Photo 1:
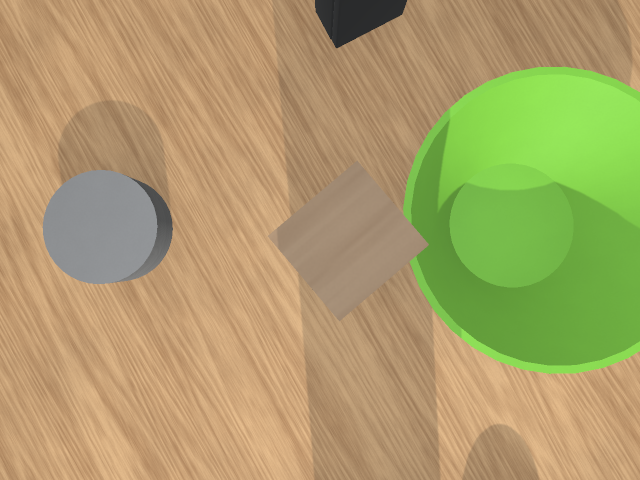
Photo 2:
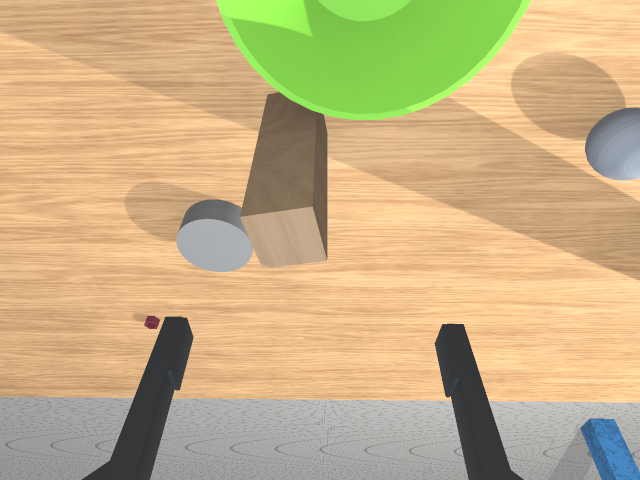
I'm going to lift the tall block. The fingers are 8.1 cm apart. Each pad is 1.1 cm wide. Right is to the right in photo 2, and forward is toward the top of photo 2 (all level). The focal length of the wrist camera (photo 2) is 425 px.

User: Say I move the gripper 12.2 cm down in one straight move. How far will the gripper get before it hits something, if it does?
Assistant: All the way

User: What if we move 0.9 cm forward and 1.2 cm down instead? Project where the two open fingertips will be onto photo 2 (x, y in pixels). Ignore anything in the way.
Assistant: [193, 281] and [436, 287]

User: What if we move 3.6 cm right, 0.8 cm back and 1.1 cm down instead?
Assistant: [302, 316] and [528, 321]

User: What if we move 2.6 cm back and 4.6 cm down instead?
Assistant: [226, 273] and [408, 278]

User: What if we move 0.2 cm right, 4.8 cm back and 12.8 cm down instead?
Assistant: [258, 197] and [388, 201]
